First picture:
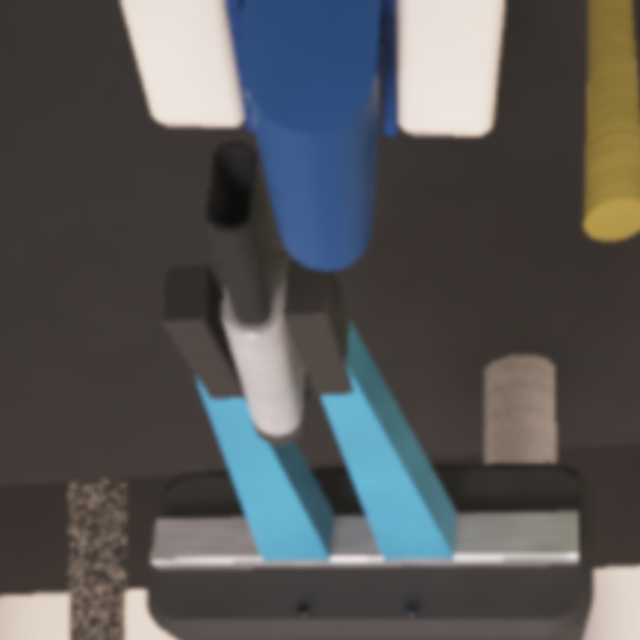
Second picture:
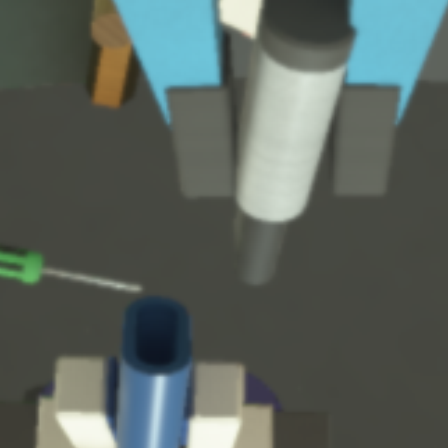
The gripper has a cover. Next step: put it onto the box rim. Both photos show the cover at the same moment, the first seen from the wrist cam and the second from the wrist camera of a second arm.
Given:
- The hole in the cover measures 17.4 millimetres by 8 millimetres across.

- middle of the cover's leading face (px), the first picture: (327, 183)
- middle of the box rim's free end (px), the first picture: (232, 186)
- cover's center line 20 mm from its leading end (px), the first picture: (319, 93)
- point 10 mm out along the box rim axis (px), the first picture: (218, 126)
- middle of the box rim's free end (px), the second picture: (254, 245)
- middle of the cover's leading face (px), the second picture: (157, 333)
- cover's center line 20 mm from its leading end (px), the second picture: (149, 407)
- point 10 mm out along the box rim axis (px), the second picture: (248, 274)
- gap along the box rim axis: 13.3 mm
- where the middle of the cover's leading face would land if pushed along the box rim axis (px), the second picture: (158, 296)
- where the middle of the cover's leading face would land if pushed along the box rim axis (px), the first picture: (334, 258)
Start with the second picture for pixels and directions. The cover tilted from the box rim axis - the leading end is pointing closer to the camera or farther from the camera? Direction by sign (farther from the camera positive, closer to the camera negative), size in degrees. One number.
20
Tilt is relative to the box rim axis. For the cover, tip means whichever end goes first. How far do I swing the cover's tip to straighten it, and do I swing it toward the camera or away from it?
20°, toward the camera
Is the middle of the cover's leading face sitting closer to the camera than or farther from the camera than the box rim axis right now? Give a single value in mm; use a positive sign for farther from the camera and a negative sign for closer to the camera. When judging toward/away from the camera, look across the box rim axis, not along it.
-12.9
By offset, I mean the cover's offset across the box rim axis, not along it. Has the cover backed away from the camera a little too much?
No
